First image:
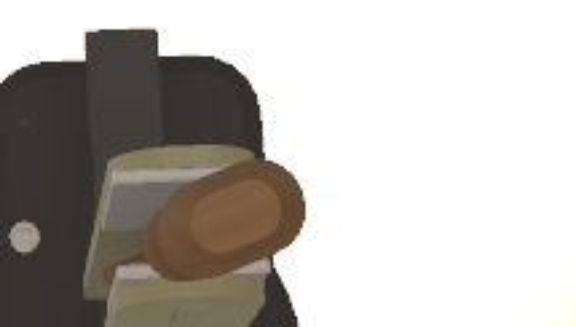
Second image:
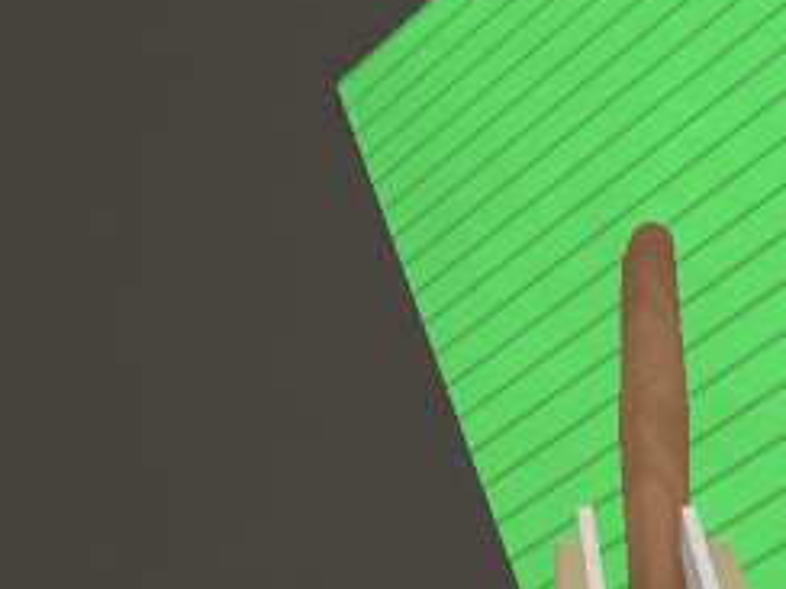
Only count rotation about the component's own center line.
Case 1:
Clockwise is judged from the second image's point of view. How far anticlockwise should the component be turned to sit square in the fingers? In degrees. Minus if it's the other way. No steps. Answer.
18.7
